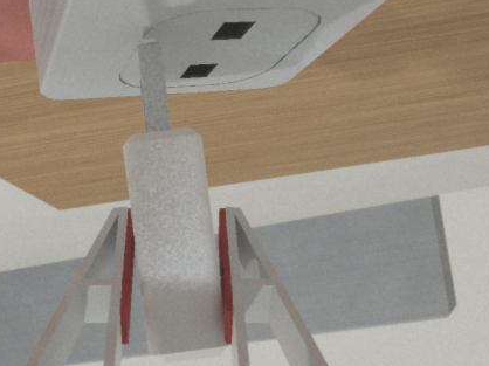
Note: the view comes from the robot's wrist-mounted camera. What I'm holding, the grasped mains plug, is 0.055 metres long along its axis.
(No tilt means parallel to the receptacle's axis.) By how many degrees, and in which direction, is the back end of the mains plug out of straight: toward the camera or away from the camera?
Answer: 2°, away from the camera
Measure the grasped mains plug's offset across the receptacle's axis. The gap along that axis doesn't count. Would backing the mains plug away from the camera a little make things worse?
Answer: No
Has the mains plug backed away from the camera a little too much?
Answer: No
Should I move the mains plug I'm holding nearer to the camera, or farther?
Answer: I should move it farther.
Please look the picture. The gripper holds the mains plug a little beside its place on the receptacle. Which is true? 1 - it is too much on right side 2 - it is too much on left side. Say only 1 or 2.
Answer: 2
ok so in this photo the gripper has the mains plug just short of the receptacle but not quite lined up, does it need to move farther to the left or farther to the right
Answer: farther to the right
